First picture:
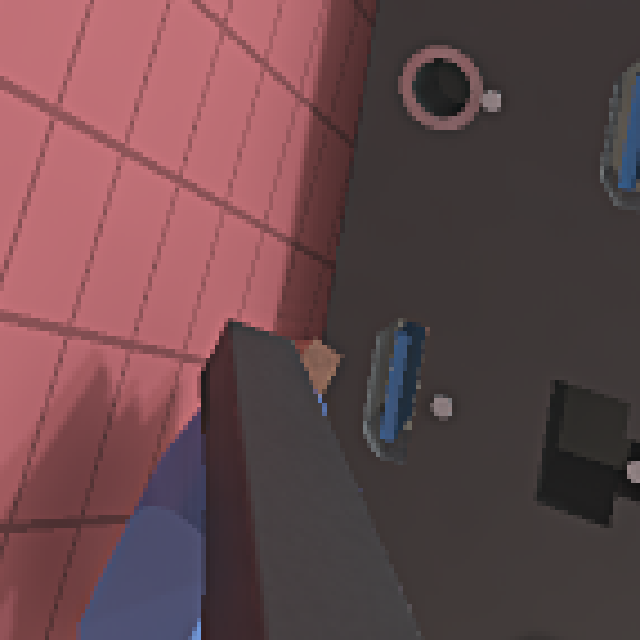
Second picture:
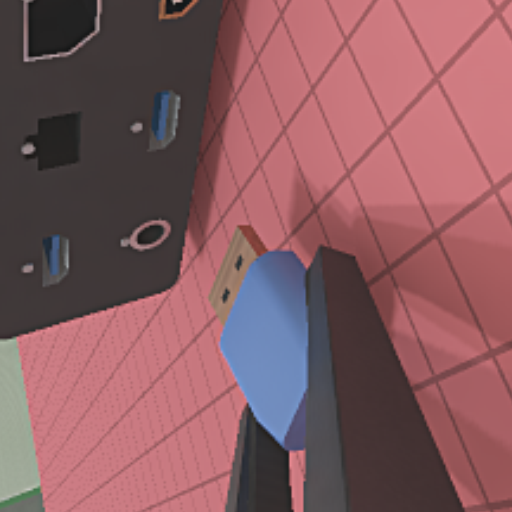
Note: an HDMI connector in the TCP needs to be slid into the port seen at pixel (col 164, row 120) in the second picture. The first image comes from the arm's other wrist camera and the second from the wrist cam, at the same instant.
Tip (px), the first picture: [288, 401]
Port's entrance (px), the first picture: [392, 389]
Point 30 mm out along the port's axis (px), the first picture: [300, 500]
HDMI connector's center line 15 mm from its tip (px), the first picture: [220, 498]
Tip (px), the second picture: [233, 260]
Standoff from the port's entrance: 27.3 mm
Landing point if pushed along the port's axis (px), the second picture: [177, 143]
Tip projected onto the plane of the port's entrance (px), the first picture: [373, 317]

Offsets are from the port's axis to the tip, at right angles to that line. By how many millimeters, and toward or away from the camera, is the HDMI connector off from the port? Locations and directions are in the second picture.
7.3 mm away from the camera.

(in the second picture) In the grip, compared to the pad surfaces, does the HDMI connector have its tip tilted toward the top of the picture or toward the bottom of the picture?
Down

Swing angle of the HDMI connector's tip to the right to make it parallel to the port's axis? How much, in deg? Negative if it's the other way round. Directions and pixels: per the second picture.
+5

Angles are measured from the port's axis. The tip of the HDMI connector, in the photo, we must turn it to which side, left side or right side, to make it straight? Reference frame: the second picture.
right

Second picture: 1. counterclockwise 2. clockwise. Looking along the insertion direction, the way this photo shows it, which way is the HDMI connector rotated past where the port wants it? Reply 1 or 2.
2

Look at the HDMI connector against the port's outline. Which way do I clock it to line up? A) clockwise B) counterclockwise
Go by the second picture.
B

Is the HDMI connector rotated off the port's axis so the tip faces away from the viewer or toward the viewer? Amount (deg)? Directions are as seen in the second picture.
Away, 10°

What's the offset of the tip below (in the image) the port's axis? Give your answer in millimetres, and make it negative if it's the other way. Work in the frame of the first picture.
-7.0

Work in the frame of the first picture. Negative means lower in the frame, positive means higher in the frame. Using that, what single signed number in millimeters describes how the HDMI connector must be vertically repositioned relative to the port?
-7.0 mm
